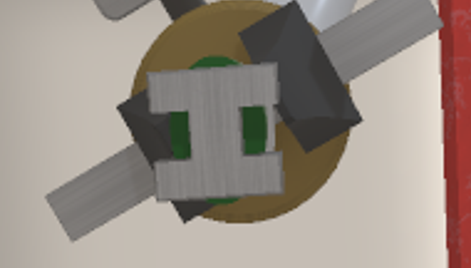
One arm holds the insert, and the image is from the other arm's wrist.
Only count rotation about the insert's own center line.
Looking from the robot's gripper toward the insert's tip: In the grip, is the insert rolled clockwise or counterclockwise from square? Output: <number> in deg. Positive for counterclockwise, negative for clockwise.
26.2
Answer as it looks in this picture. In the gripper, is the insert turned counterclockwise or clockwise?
clockwise
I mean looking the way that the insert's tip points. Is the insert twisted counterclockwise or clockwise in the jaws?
counterclockwise
